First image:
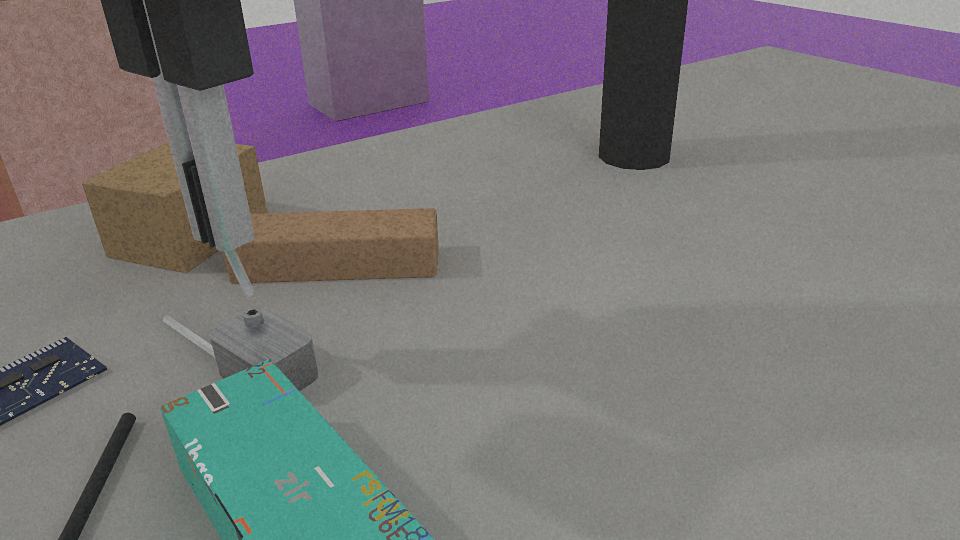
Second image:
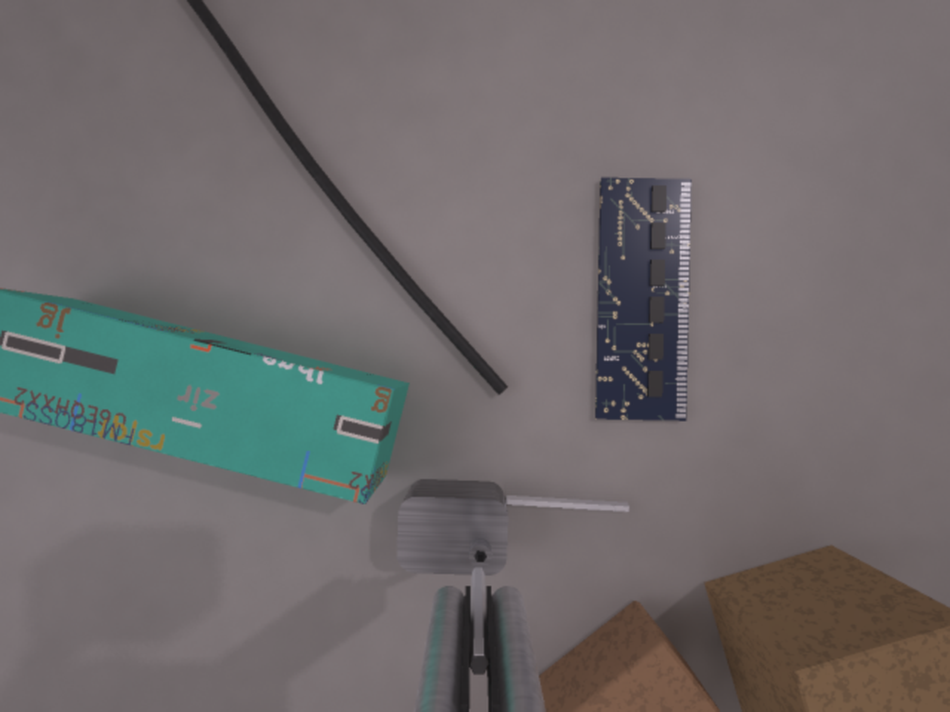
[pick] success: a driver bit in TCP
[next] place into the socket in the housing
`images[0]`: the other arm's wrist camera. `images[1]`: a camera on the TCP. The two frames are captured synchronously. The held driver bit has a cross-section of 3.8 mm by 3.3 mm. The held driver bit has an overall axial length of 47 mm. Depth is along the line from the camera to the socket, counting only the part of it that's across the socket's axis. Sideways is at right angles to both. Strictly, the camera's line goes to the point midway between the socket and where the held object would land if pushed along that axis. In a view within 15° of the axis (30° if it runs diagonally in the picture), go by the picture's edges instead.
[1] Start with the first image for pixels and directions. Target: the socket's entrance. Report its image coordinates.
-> (252, 312)
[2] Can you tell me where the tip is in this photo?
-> (250, 293)
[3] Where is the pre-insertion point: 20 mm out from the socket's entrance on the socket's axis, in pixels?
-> (242, 268)
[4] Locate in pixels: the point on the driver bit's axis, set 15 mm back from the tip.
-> (236, 264)
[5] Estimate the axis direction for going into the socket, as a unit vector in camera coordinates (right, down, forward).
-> [0.02, 0.86, 0.51]
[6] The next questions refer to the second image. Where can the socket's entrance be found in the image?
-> (480, 556)
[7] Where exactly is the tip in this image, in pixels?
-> (478, 572)
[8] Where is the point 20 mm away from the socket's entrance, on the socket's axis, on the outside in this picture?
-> (481, 595)
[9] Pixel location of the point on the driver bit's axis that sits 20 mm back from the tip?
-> (478, 601)
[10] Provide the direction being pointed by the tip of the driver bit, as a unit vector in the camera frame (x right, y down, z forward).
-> [0.00, 0.20, 0.98]
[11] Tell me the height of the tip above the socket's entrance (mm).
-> 8.8 mm
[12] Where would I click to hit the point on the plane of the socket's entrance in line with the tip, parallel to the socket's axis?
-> (477, 557)
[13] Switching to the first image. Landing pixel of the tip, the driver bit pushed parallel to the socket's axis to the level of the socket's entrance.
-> (254, 312)
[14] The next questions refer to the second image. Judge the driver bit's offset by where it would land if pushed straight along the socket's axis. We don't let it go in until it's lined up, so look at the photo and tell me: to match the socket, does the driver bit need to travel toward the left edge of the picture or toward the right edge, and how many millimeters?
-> Toward the right edge, 0.9 mm
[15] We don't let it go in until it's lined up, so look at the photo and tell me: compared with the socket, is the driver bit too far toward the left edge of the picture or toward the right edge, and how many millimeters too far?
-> Toward the left edge, 0.9 mm
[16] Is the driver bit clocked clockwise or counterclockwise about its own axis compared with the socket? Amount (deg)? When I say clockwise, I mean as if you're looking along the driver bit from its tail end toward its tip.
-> Can't tell exactly from this view: somewhere between 15° clockwise and 15° counterclockwise. I'd look again from closer, or from another side.
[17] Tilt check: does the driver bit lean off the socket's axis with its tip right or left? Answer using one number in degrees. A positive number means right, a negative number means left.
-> 0
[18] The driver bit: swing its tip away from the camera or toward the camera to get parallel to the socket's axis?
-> toward
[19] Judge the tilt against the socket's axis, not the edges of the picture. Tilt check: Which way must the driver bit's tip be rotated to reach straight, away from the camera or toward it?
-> The tip must be rotated 12° toward the camera.
